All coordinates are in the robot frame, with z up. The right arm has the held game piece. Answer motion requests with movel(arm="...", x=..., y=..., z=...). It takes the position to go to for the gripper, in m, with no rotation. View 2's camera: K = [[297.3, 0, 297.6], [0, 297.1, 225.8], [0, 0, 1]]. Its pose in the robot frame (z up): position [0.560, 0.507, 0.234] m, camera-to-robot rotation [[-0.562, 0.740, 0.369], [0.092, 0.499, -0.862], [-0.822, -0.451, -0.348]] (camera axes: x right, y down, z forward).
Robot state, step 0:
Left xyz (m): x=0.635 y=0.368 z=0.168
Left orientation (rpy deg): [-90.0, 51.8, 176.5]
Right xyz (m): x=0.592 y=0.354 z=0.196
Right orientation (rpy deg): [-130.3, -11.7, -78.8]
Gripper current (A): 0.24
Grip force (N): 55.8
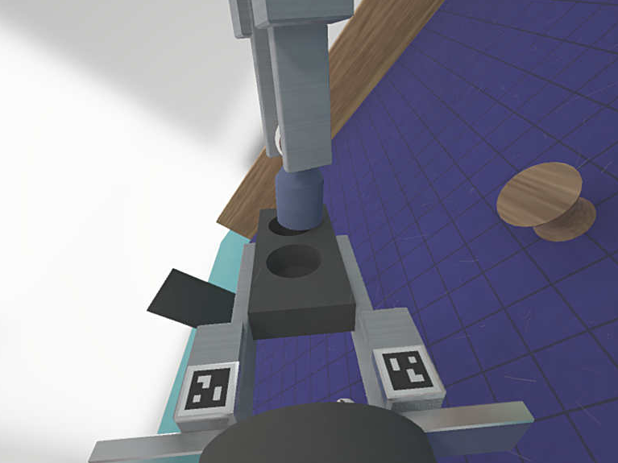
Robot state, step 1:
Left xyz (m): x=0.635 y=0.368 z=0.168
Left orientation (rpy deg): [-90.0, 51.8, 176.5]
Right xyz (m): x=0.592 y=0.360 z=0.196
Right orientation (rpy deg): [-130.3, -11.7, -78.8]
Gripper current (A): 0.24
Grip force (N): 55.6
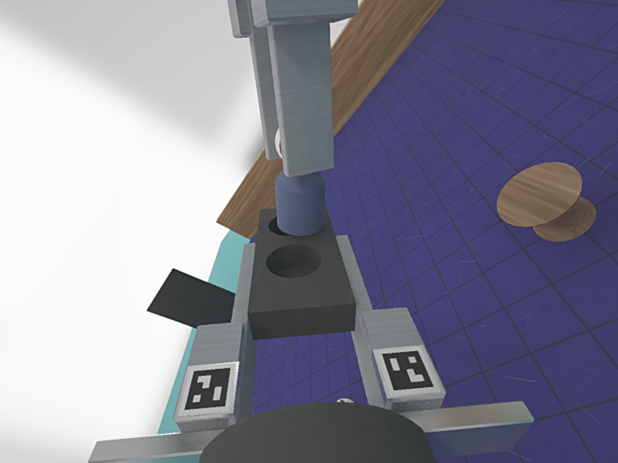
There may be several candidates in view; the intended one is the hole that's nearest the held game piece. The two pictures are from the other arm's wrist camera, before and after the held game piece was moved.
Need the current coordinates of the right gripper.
x=0.592 y=0.360 z=0.196

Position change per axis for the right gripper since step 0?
x=0.000 y=0.006 z=0.000

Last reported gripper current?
0.24 A

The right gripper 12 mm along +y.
movel(arm="right", x=0.592, y=0.372, z=0.196)
